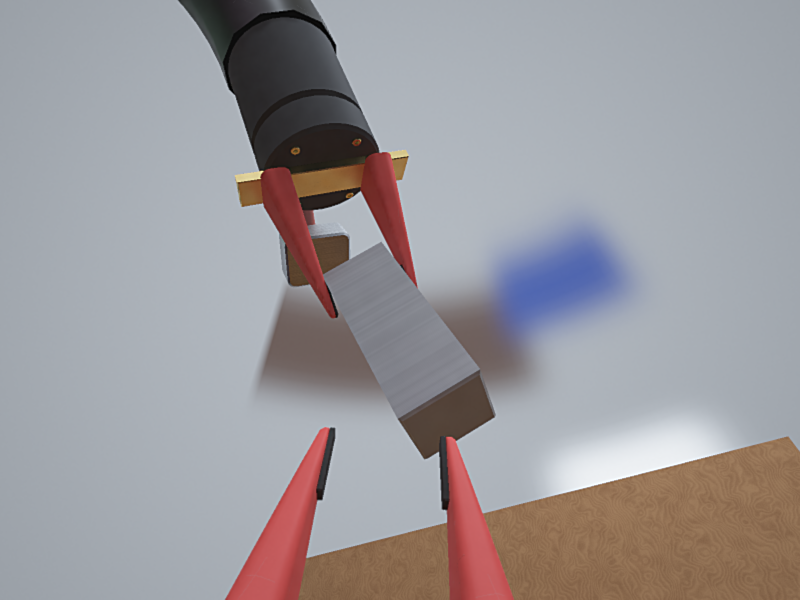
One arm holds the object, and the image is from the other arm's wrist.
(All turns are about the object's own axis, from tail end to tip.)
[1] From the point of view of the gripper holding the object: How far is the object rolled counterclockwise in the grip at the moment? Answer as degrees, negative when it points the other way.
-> -20
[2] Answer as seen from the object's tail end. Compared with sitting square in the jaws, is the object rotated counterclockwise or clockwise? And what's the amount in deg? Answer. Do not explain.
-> clockwise, 20 degrees
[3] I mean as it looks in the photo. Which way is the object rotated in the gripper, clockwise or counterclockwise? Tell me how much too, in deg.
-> counterclockwise, 20 degrees
